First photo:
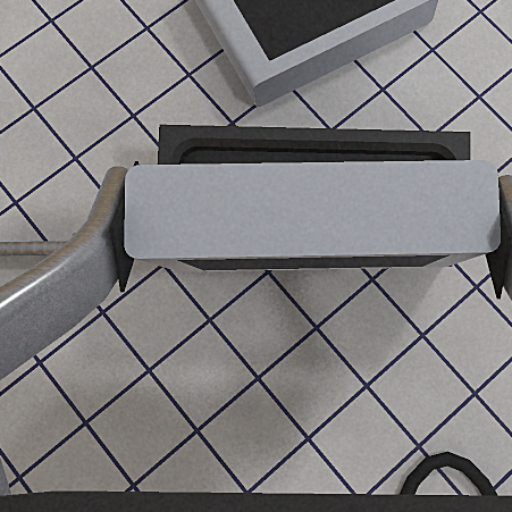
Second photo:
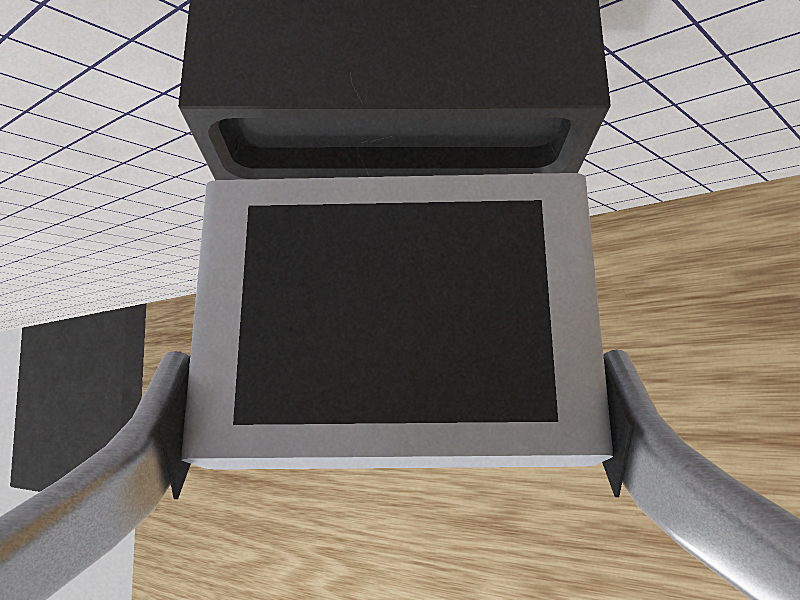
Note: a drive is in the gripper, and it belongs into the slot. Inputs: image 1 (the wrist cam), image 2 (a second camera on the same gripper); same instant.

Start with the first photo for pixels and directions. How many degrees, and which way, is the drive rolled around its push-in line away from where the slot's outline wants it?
2° counterclockwise.
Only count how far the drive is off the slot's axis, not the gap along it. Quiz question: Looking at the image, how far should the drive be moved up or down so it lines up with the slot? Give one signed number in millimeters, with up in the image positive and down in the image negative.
+14 mm
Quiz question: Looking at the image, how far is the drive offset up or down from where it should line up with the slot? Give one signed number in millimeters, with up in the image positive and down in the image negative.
-14 mm
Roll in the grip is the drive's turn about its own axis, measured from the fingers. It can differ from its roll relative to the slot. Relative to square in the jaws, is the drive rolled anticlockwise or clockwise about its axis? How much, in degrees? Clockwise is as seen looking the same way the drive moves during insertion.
Anticlockwise, 2 degrees
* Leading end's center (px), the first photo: [312, 234]
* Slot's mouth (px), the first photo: [314, 187]
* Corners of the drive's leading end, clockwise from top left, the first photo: [170, 201], [452, 196], [455, 266], [170, 272]
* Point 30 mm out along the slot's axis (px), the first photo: [315, 167]
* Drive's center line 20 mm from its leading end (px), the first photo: [313, 224]
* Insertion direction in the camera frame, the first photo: [-0.03, 0.13, 0.99]
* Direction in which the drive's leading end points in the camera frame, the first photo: [-0.03, 0.13, 0.99]
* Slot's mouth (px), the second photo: [395, 151]
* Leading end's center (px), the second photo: [395, 198]
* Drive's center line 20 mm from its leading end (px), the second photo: [396, 303]
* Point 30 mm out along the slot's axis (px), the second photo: [395, 287]
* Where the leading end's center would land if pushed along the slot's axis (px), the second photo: [395, 114]
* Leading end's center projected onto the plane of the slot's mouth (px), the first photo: [312, 240]
